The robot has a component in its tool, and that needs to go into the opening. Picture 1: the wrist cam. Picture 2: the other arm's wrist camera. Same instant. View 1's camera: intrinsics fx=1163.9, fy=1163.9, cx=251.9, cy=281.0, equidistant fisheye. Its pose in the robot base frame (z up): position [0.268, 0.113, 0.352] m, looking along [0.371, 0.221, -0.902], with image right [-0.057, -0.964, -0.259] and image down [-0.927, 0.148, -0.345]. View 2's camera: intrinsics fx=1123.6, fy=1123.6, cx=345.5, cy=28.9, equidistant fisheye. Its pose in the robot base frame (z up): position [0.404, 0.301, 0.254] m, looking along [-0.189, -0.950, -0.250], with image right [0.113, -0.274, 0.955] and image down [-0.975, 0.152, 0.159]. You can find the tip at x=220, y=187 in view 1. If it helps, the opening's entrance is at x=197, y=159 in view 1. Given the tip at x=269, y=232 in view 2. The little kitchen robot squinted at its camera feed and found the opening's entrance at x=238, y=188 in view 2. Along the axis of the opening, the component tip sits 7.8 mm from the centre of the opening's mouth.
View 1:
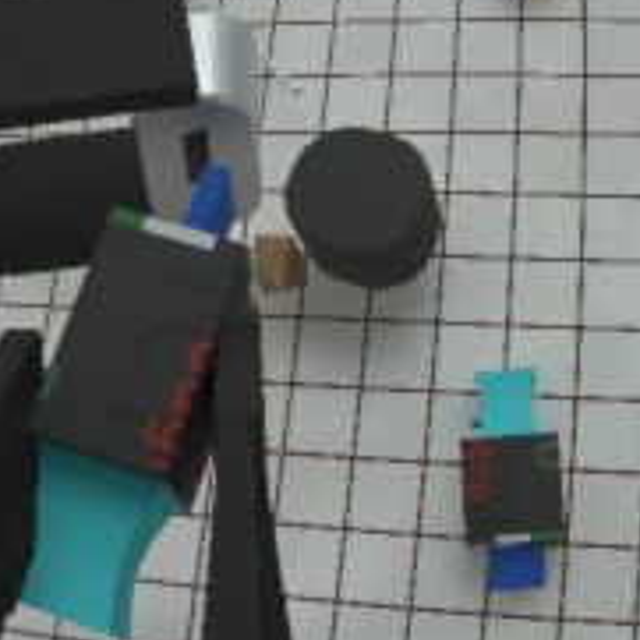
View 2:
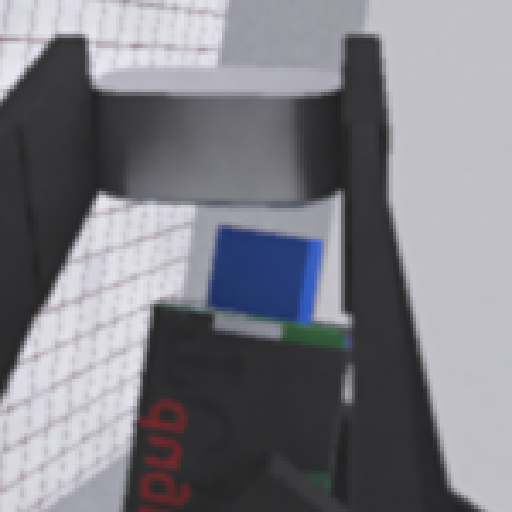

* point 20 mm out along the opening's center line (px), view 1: x=197, y=276
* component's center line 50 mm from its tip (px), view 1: x=97, y=516
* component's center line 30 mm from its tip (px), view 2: x=240, y=428
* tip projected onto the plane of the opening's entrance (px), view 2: x=269, y=181
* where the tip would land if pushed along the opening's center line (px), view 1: x=220, y=142
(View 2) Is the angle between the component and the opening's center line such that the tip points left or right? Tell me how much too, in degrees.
right, 10°
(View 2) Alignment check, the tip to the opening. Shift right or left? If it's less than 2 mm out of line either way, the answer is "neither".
left
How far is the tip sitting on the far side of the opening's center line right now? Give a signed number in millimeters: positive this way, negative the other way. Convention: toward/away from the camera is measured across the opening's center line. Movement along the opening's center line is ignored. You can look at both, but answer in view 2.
3.1
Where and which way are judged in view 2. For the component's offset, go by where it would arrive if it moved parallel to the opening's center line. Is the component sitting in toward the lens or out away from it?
out
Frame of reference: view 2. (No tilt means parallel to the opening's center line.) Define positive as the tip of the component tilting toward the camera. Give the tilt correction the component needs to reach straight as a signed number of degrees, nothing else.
20
